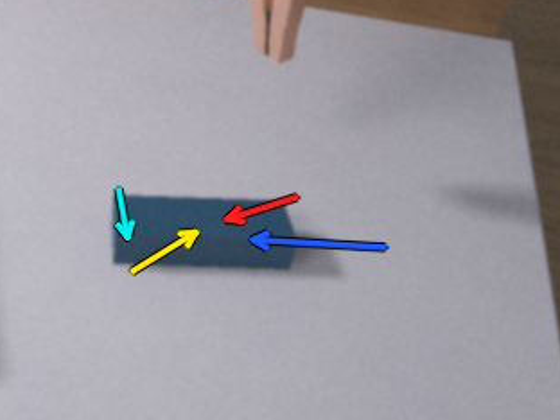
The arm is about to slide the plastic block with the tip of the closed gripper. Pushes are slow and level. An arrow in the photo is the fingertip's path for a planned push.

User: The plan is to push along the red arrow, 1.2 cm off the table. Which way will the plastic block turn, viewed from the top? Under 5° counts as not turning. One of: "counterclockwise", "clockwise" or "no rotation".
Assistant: clockwise
